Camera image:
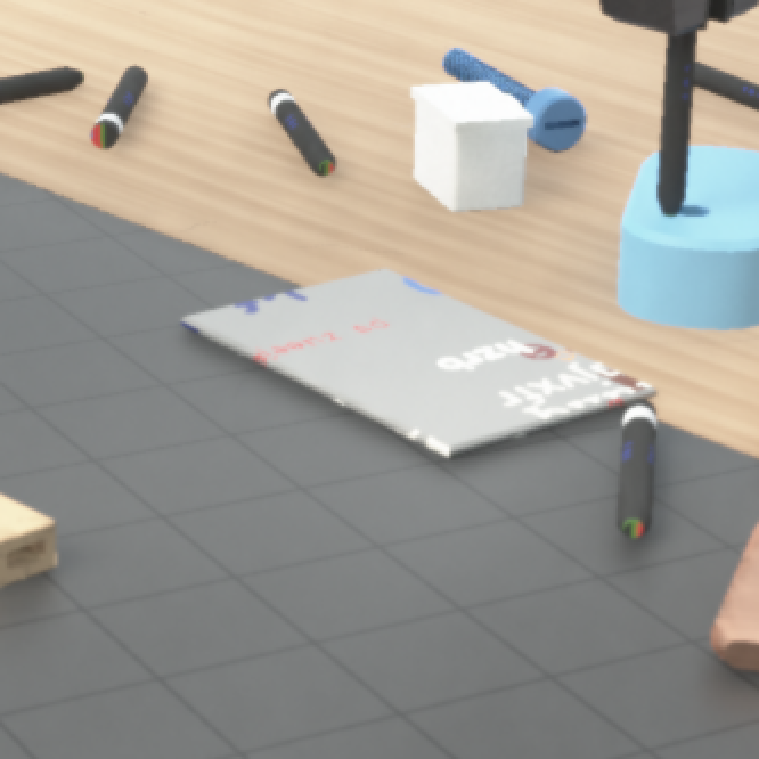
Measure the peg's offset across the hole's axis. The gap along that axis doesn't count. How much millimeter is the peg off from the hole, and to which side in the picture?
3.6 mm to the left
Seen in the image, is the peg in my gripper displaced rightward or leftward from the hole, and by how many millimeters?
Leftward, 3.6 mm
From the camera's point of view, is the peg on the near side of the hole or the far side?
The near side.
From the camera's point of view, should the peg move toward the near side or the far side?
Toward the far side.
